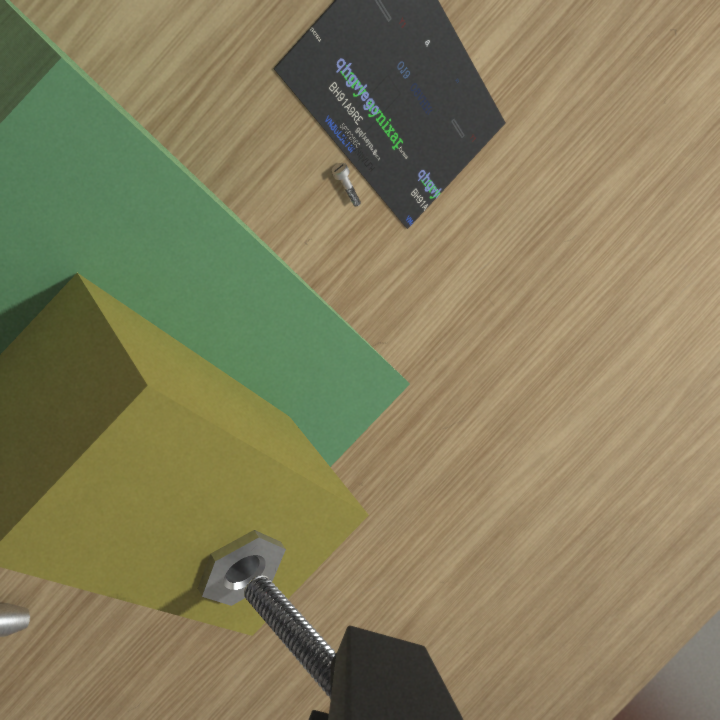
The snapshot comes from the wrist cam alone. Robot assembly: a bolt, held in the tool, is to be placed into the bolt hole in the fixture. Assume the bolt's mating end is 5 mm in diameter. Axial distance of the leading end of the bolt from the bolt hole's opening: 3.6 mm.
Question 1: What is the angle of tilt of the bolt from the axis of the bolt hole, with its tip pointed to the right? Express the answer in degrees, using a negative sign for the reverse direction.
-8

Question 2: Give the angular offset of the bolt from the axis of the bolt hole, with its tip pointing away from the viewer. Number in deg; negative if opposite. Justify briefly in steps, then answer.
If it were straight, the bolt would be seen about 57° from end-on
It's seen about 54° from end-on
Its tail end leans 57 - 54 = 3° toward the viewer, so its tip points away from the viewer
Answer: +3
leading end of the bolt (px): (256, 586)
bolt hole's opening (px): (244, 572)
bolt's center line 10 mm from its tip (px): (290, 626)
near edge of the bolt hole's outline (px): (239, 563)
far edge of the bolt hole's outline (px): (250, 581)
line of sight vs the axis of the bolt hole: 56 degrees
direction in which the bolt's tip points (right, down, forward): [-0.62, -0.41, 0.66]
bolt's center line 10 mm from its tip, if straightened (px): (284, 634)
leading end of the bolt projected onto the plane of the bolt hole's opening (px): (246, 571)
